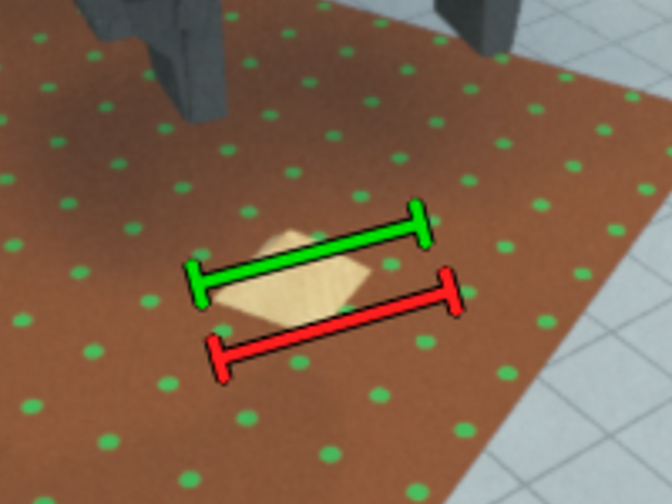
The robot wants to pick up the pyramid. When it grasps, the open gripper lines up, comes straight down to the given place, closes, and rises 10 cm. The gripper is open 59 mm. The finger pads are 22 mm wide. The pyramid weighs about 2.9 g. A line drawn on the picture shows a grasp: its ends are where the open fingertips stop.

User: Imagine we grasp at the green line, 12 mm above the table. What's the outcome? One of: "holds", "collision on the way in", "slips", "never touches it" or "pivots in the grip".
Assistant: slips
